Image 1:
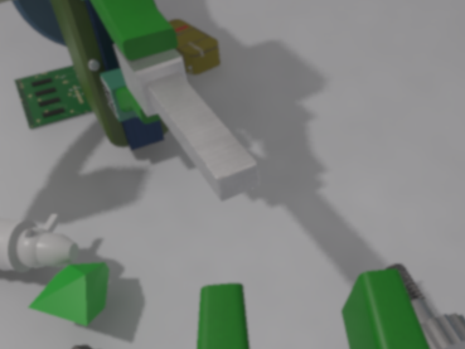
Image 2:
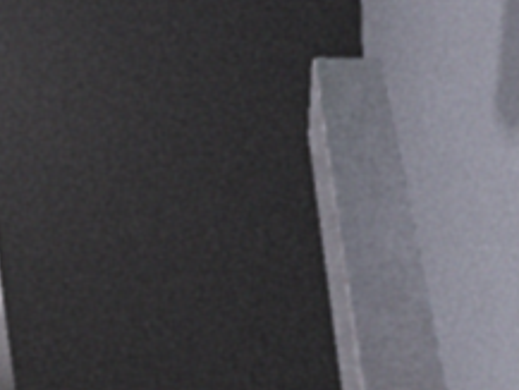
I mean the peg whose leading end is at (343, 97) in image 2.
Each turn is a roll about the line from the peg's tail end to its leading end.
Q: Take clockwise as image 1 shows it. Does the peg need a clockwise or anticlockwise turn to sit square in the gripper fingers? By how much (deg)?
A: 3° clockwise
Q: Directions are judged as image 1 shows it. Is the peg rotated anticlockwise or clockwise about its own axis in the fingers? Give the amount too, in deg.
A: 3° anticlockwise
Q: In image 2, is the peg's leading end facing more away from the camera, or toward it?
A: away
